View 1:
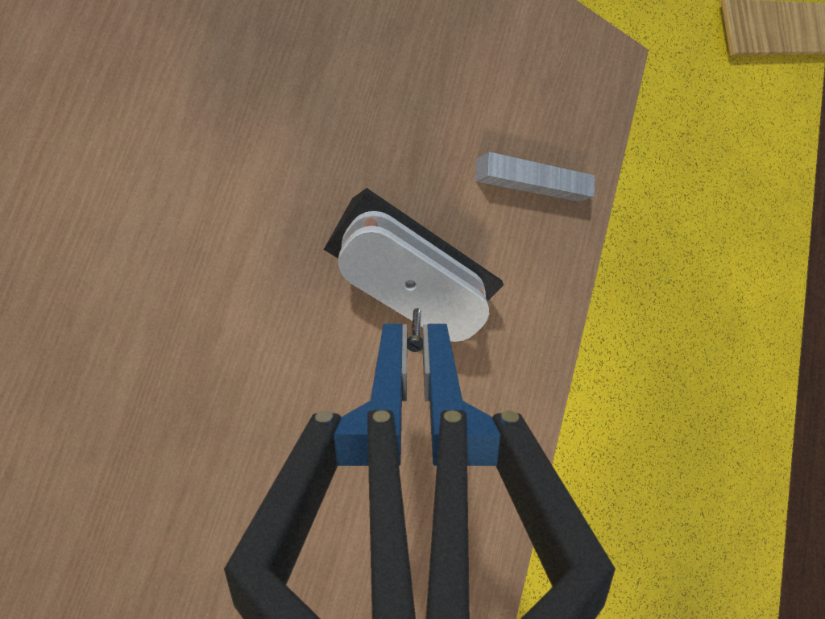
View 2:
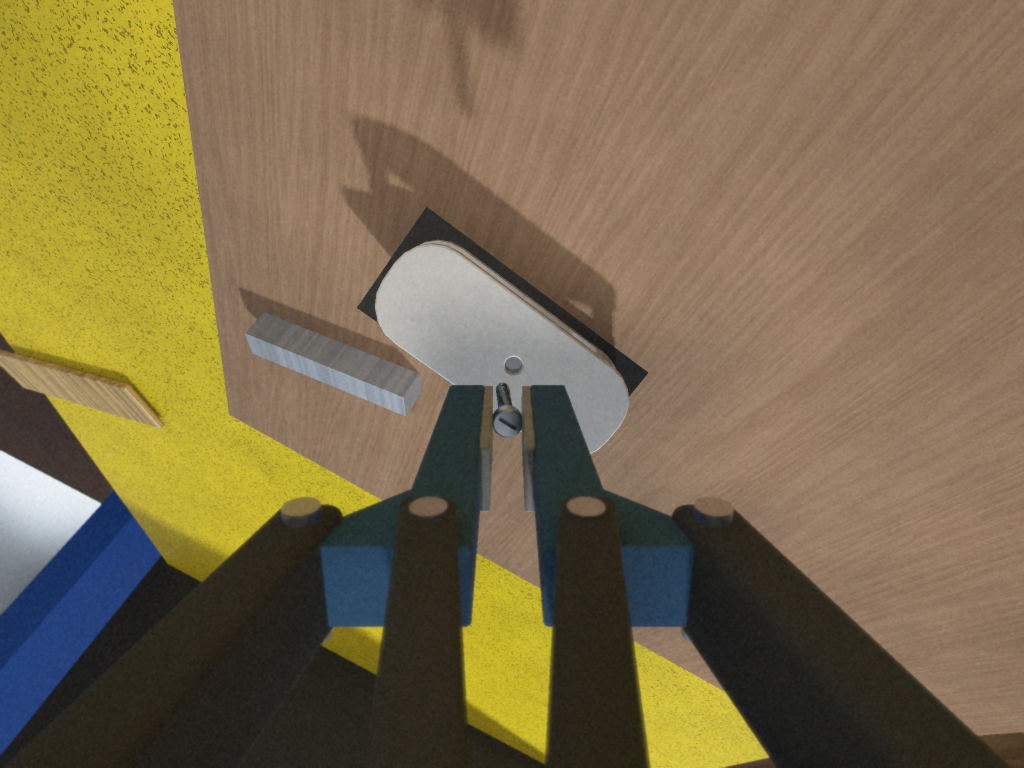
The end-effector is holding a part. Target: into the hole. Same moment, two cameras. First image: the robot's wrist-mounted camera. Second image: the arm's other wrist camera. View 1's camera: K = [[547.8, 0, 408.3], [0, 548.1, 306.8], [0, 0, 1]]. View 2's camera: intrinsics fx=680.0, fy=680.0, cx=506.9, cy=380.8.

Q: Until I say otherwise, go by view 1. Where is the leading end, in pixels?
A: [417, 310]

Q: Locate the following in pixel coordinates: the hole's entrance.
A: [410, 285]

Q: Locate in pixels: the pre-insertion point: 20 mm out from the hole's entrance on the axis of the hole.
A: [410, 313]

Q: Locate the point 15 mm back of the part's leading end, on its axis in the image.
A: [415, 334]

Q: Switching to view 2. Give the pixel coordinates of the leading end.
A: [502, 388]

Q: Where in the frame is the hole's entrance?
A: [513, 365]

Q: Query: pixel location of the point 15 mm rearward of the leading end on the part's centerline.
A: [505, 411]

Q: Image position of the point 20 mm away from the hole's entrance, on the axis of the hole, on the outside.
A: [514, 387]

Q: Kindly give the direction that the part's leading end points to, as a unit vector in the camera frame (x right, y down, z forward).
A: [-0.05, -0.29, 0.96]

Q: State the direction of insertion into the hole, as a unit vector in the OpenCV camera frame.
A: [0.00, -0.26, 0.97]

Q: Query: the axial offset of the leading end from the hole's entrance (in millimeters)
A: 19.1

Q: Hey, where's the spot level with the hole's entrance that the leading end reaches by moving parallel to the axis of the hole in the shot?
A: [502, 367]

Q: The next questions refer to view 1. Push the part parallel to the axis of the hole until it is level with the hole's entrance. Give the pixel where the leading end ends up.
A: [416, 284]

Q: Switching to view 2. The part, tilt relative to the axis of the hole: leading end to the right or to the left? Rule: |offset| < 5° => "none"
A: none

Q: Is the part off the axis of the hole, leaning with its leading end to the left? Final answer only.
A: yes

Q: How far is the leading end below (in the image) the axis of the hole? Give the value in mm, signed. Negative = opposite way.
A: 0.5

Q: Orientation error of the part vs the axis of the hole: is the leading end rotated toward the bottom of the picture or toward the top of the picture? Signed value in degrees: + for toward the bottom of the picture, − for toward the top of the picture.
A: -2

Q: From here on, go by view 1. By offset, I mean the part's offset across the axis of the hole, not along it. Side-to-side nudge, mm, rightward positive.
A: -2.6 mm

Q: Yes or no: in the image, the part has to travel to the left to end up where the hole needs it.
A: Yes
